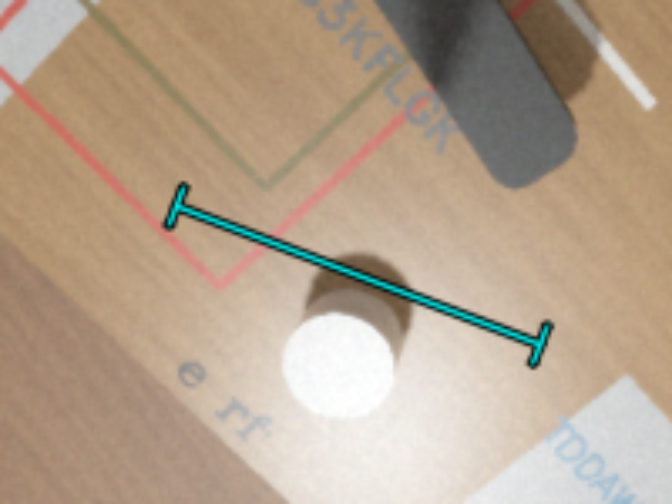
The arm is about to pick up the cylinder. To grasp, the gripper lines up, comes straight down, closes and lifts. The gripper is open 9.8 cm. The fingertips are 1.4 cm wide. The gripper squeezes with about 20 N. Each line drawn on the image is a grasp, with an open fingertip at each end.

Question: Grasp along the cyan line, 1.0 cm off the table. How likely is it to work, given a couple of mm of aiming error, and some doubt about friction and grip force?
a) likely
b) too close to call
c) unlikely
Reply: c
